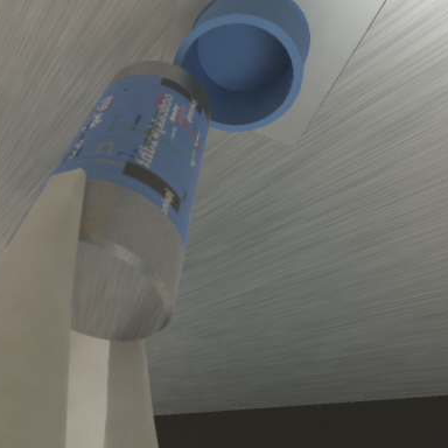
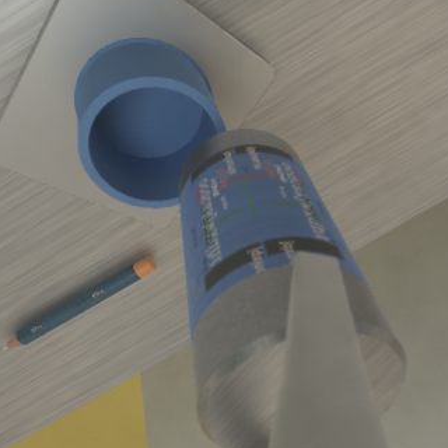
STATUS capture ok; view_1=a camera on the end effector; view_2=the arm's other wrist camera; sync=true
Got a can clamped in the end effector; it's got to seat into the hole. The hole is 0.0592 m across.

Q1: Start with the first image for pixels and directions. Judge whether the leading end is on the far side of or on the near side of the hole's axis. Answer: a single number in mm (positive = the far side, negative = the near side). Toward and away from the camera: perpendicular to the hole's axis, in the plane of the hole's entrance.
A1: +19.4
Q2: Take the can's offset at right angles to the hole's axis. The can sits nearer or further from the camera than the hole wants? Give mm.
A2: Further, 19.4 mm.
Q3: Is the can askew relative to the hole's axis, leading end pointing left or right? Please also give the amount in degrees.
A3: Left, 6°
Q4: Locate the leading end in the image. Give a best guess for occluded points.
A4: (155, 109)
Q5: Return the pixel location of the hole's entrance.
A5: (232, 78)
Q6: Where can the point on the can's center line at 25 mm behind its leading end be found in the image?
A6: (145, 135)
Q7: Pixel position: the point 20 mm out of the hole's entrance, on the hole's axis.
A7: (226, 94)
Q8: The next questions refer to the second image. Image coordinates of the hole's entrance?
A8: (156, 148)
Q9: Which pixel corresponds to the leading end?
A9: (243, 186)
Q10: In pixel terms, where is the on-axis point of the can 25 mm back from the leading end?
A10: (252, 216)
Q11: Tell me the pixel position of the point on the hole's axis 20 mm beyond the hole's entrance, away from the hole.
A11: (161, 170)
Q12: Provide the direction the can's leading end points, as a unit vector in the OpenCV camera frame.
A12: [-0.23, -0.60, 0.77]
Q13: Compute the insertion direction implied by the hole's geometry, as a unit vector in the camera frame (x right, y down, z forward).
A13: [-0.32, -0.63, 0.71]
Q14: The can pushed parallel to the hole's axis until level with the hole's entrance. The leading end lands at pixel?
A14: (227, 153)
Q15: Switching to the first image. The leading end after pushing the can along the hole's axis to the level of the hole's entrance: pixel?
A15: (172, 84)
